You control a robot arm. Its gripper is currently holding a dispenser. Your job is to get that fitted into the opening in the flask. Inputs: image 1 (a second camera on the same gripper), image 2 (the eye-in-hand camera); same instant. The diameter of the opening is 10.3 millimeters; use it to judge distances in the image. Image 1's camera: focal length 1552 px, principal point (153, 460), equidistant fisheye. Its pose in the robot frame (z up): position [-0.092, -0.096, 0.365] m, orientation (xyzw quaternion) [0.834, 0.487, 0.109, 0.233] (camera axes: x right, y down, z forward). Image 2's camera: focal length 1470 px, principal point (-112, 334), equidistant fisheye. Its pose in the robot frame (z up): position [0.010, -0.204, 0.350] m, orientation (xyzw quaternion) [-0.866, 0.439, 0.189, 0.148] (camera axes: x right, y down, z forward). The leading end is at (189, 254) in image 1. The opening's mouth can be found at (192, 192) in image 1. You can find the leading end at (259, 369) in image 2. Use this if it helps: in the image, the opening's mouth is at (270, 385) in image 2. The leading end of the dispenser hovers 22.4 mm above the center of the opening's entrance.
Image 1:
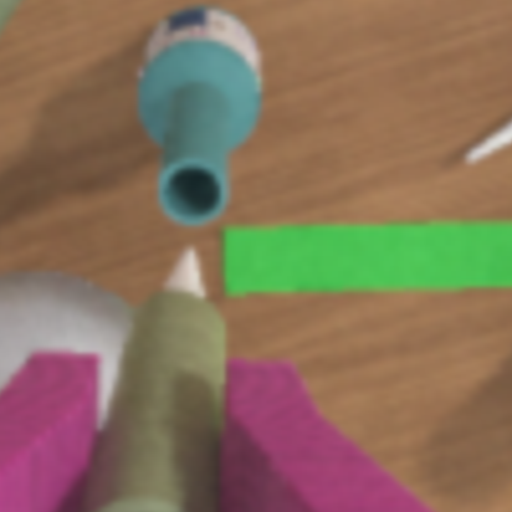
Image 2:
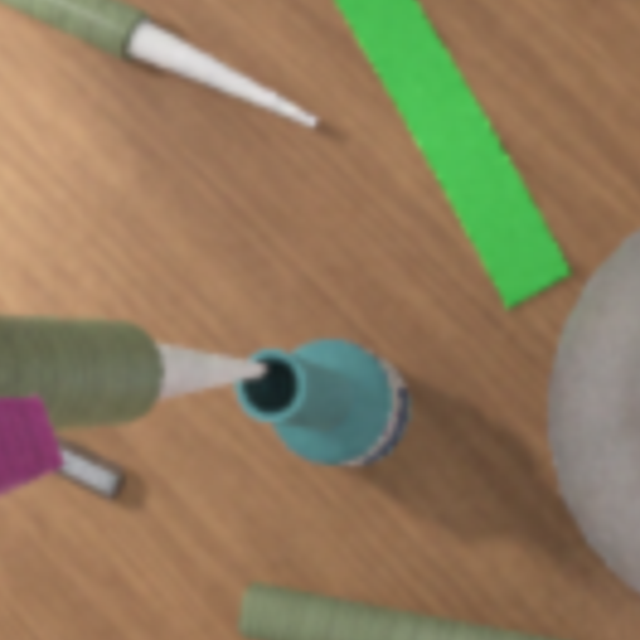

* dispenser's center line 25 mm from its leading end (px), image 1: (183, 289)
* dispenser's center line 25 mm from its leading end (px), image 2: (198, 370)
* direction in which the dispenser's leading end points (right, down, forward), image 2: [0.58, 0.01, 0.81]
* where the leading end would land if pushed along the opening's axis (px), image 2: (287, 378)
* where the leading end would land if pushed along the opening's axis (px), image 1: (192, 209)
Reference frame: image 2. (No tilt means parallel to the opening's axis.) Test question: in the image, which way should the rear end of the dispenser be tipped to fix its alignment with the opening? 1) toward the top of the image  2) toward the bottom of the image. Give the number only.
1
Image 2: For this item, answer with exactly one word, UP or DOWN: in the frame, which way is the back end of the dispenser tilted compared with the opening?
DOWN
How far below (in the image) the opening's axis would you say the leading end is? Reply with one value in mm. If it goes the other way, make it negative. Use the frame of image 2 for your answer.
-1.2
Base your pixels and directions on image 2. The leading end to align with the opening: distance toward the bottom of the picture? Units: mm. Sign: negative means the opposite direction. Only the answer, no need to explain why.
1.2
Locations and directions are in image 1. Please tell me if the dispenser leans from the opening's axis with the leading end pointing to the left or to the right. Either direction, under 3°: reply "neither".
neither
